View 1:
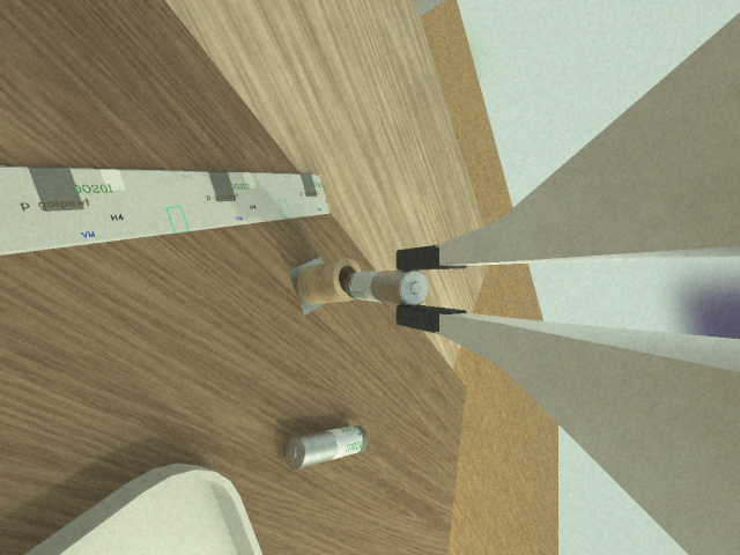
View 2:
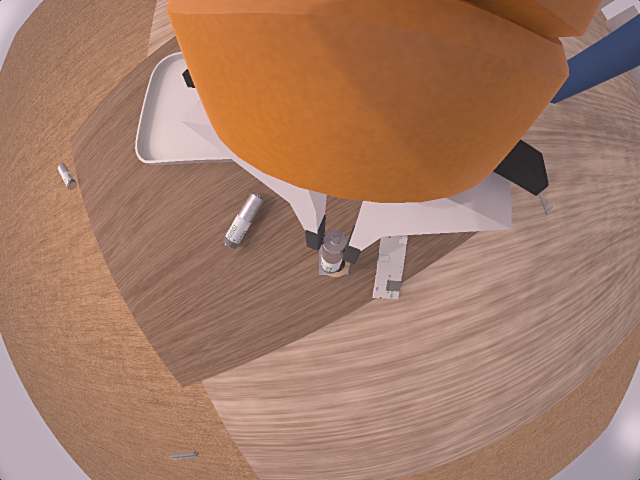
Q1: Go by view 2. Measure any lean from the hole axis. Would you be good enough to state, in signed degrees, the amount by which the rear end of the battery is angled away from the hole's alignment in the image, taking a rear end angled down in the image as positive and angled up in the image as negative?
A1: -21°
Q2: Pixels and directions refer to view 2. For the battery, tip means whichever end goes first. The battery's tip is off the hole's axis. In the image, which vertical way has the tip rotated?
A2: Down
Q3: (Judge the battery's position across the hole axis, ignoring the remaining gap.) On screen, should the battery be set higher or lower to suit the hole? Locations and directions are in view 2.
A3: higher
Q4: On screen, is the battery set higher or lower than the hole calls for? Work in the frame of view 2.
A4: lower
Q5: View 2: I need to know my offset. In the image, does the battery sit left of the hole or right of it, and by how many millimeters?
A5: Left of it, 4.1 mm
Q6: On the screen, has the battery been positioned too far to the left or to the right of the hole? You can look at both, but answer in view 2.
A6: It has been positioned too far to the left.
